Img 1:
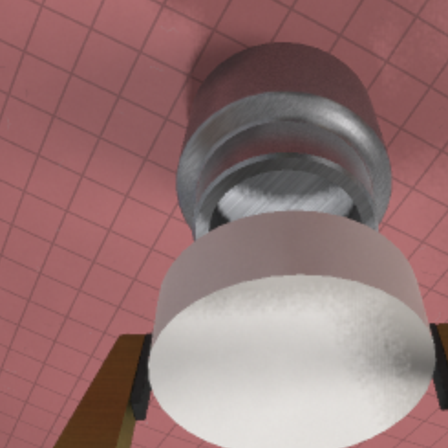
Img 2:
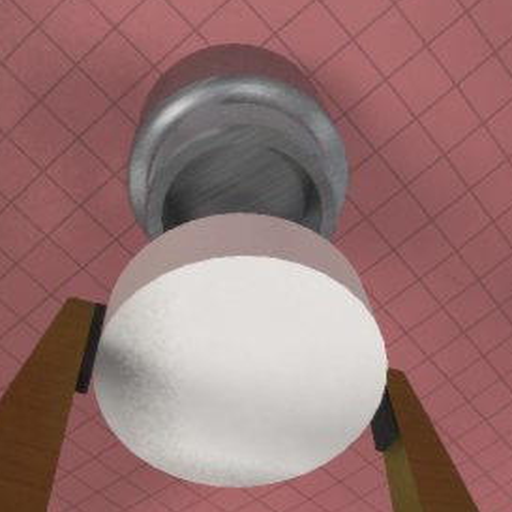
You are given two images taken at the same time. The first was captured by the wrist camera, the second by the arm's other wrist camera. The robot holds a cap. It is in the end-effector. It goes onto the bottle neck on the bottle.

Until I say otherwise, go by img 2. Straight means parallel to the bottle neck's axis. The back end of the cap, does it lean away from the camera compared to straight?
No
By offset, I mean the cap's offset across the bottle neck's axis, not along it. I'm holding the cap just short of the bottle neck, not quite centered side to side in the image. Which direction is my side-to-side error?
Leftward.
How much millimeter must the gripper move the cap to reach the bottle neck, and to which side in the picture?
3.2 mm to the right
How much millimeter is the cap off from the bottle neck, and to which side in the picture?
3.2 mm to the left
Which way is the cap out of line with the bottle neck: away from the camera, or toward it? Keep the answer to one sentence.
It is out of line away from the camera.
